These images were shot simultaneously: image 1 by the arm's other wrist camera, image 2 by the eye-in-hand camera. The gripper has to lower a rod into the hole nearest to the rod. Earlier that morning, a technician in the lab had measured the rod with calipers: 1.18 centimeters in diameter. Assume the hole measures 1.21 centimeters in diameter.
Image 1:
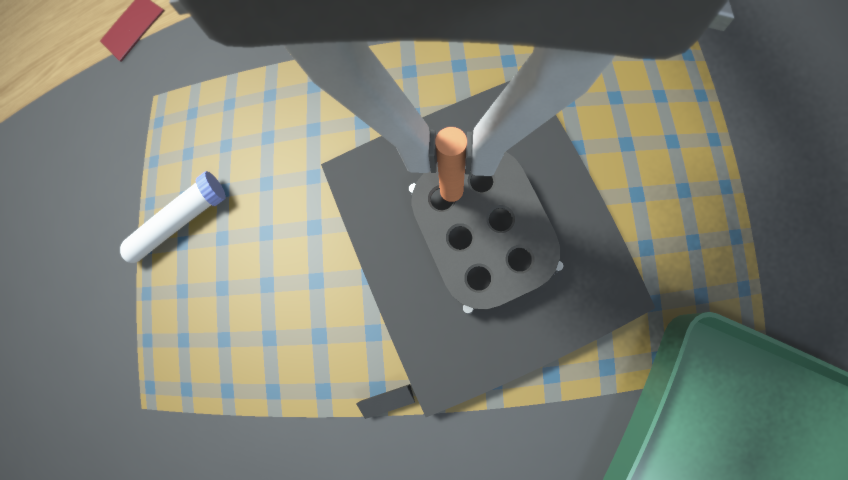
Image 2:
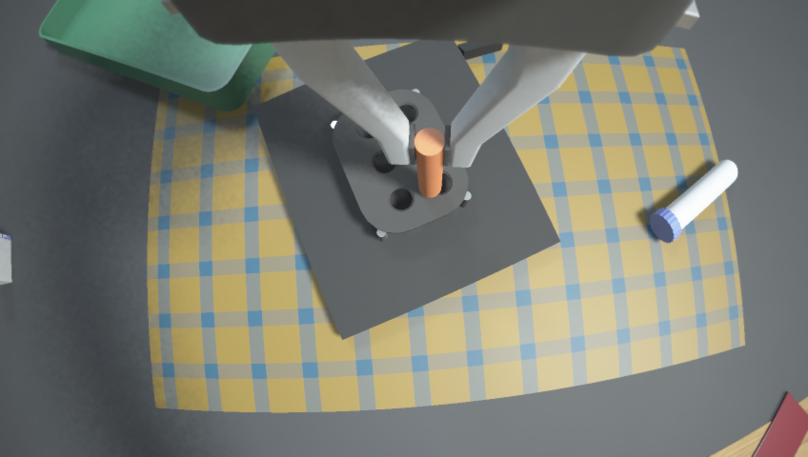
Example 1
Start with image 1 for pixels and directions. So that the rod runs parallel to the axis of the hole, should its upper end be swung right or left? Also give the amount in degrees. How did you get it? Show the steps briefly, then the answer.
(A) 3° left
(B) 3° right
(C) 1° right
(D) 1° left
Leading end at (451, 190)
50 mm back along its center line: (451, 154)
If it were straight, that would be at (444, 154)
The difference has a component of 6.3 px right
At about 2.49 px/mm, that's 6.3 / 2.49 = 2.5 mm
Its upper end leans asin(2.5 / 50) = 3° that way, so its leading end points left
Final answer: A
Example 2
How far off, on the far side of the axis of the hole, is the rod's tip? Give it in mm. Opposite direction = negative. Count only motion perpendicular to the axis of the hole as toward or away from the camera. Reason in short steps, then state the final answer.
Image 1: leading end at (451, 190), hole at (441, 198)
Image 2: leading end at (430, 186), hole at (439, 182)
Let g be the gap along the axis, d the offset away from image 1's camera, and s the offset to the right in image 1
s ≈ 5.7 mm
In image 1 it looks 2.5 mm out along the axis: 0.29 g + 0.96 d - 0.04 s = 2.5
In image 2 it looks -3.5 mm out along the axis: 0.29 g - 0.86 d - 0.42 s = -3.5
Solving: g = 2.4 mm, d = 2.1 mm
Final answer: 2.1
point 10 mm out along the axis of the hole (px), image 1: (440, 192)
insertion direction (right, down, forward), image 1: [0.11, 0.19, 0.98]
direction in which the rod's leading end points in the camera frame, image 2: [0.06, 0.18, 0.98]
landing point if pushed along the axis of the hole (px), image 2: (429, 188)
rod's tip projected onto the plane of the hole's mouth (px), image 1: (451, 191)
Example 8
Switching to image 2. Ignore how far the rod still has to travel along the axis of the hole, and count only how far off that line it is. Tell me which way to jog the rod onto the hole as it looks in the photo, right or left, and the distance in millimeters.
Right, 4.3 millimeters
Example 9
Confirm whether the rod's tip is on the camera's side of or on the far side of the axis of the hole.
camera's side
